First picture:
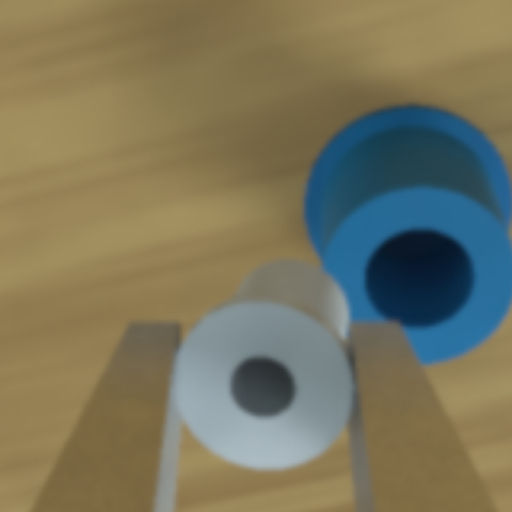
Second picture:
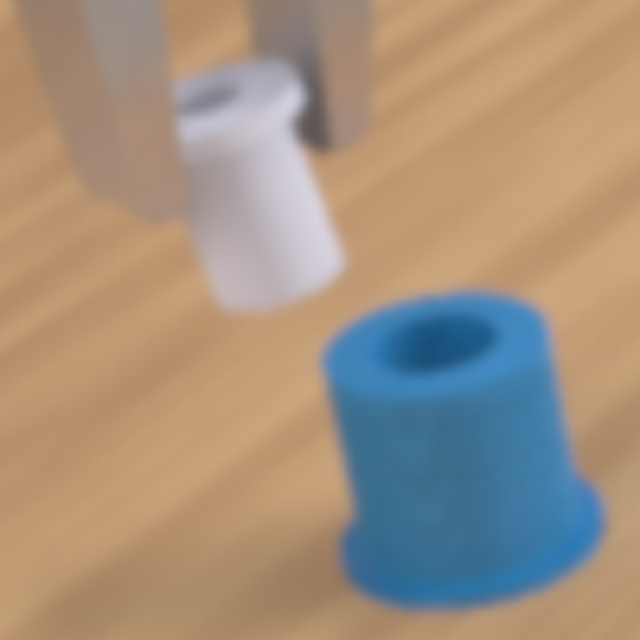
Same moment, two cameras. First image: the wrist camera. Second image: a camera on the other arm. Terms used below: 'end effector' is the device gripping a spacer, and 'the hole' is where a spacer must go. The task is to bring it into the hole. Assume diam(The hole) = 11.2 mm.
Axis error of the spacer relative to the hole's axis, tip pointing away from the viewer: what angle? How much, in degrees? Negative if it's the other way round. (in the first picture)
+7

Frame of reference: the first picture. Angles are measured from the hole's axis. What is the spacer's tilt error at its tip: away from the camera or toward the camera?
The tip is off by 7° away from the camera.

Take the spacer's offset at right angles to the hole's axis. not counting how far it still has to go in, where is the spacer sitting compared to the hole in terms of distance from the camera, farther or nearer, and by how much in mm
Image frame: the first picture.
nearer, 2.5 mm
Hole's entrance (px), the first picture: (419, 279)
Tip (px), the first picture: (290, 314)
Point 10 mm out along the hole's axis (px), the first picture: (426, 324)
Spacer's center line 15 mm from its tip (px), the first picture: (265, 378)
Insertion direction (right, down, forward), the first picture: [0.03, -0.43, 0.90]
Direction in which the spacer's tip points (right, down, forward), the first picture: [0.13, -0.33, 0.93]
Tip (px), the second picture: (280, 278)
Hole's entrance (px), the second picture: (435, 343)
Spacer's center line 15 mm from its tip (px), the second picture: (216, 120)
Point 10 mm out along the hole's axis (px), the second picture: (414, 241)
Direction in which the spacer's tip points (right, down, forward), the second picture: [0.22, 0.83, 0.52]
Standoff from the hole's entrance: 11.4 mm
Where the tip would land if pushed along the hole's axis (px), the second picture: (306, 397)
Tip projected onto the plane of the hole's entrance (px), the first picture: (292, 263)
